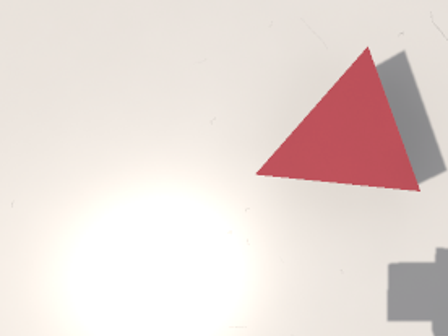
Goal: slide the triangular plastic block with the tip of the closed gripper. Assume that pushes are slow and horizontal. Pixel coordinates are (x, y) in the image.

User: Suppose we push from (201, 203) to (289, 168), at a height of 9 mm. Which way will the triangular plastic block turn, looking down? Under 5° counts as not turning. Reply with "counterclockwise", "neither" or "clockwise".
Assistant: neither
